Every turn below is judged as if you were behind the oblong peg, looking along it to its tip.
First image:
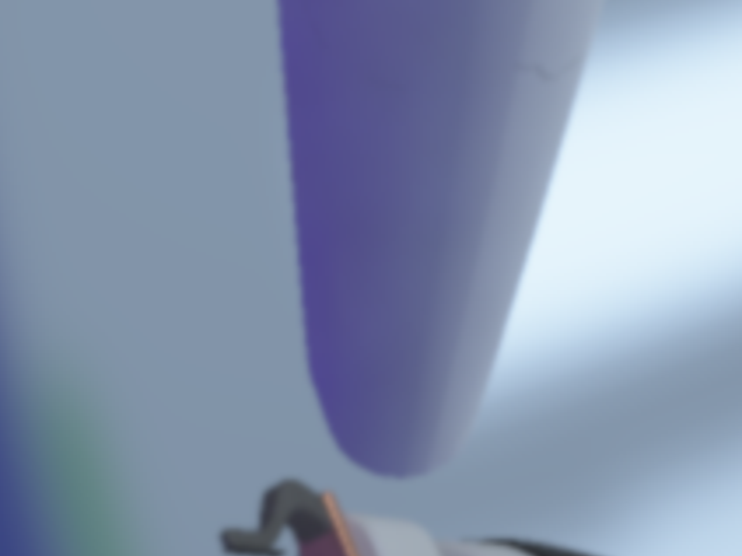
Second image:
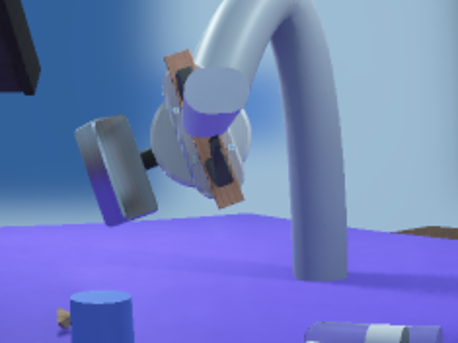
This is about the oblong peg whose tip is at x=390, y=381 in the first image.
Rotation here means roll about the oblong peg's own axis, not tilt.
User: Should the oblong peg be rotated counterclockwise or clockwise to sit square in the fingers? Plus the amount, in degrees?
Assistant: clockwise, 18 deg
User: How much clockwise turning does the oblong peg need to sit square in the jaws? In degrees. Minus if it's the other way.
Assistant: 18
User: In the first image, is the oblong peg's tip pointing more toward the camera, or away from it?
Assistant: away
